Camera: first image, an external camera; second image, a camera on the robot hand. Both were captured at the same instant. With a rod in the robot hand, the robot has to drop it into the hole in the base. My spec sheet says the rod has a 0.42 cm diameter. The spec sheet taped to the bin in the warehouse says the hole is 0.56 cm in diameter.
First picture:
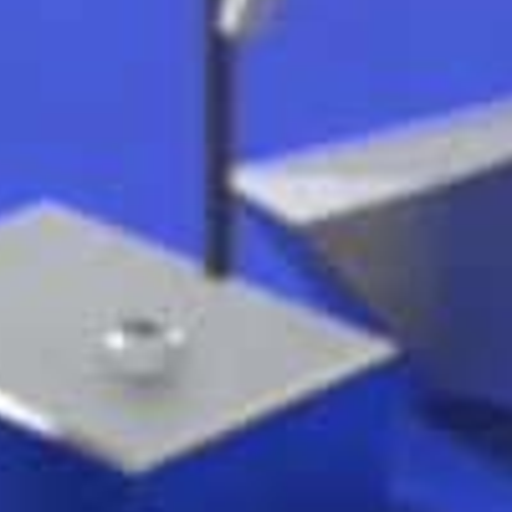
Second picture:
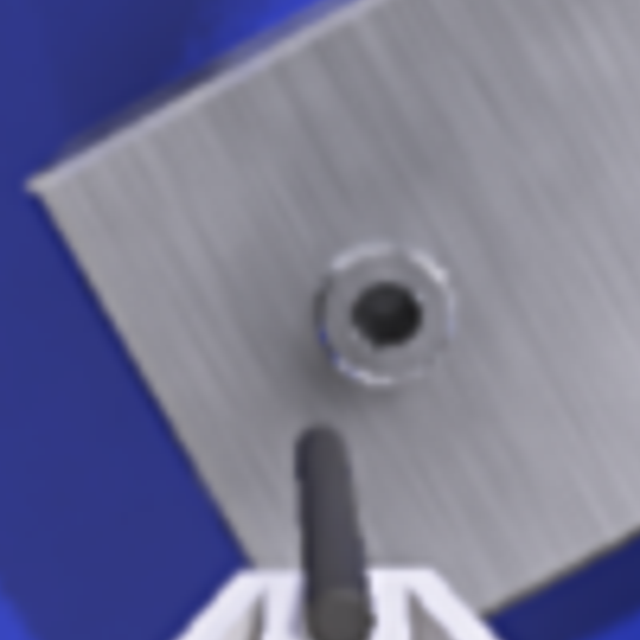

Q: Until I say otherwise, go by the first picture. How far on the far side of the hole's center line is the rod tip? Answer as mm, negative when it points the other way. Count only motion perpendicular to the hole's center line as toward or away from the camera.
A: -2.4
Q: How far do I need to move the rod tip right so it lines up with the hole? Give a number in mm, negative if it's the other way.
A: -10.2
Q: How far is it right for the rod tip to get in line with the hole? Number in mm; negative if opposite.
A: -10.2
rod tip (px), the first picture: (218, 277)
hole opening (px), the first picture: (142, 326)
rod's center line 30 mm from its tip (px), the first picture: (217, 61)
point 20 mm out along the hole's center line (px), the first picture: (142, 190)
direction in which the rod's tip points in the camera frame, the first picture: [0.00, 0.85, 0.52]
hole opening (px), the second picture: (386, 316)
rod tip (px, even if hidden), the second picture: (320, 449)
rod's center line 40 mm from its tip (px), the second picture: (337, 591)
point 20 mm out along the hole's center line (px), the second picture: (392, 365)
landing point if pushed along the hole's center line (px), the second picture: (321, 425)
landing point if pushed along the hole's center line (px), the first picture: (217, 335)
